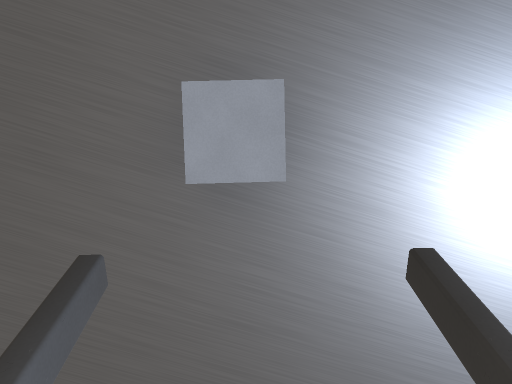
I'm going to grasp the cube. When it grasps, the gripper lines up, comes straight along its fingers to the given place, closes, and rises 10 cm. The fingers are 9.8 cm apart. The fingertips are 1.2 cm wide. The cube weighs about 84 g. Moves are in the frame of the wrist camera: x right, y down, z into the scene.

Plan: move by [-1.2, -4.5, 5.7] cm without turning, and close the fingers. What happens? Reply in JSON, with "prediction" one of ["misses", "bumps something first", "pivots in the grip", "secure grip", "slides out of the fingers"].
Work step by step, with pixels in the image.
Open fingertips: [125, 149] and [336, 146]
Their height above the table: 3.7 cm
Way in: clear.
The fingers overlap it by 1.0 cm from their tips.
Width at the pads: 4.4 cm
Once gripped, the pads press on it head-on.
Weight: about 84 g
Center of mass: [235, 134]
The pads can hold that.
Answer: {"prediction": "secure grip"}
